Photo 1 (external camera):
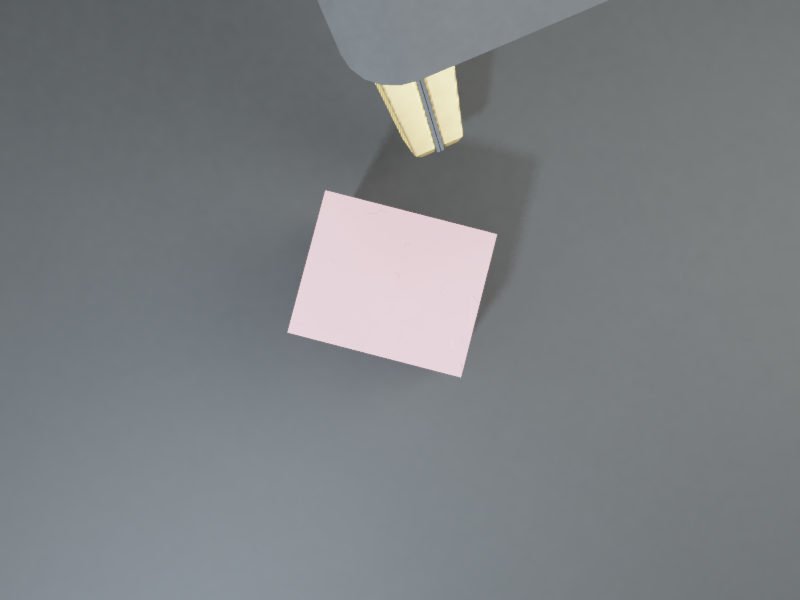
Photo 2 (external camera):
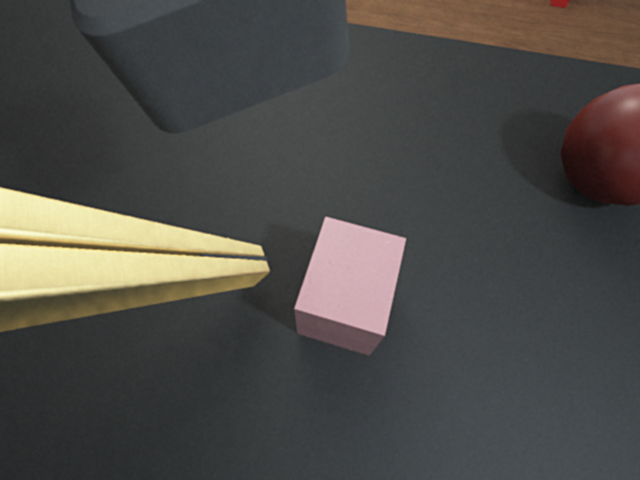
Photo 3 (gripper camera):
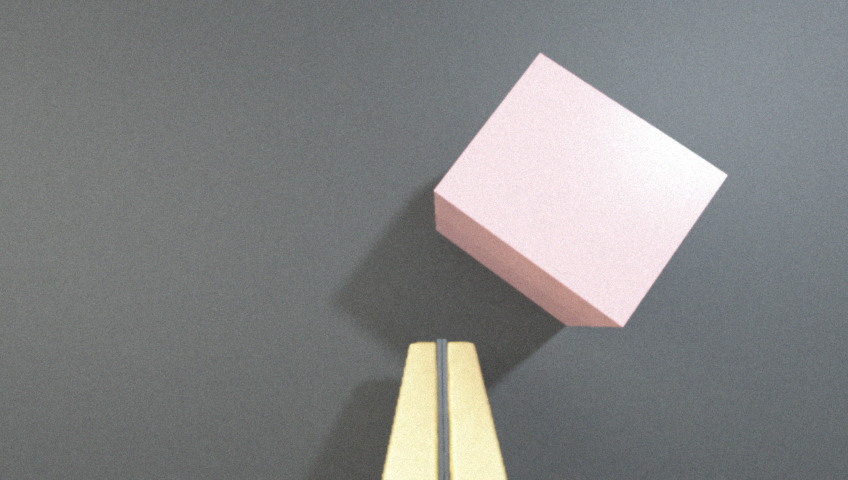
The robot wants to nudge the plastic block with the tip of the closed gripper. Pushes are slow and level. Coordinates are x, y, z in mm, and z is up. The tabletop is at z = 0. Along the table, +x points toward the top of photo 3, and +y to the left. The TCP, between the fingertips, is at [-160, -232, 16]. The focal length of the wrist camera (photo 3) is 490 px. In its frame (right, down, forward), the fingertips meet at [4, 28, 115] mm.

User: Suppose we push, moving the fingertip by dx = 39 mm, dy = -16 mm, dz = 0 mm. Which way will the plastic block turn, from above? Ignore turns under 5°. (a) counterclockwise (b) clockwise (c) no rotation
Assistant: b
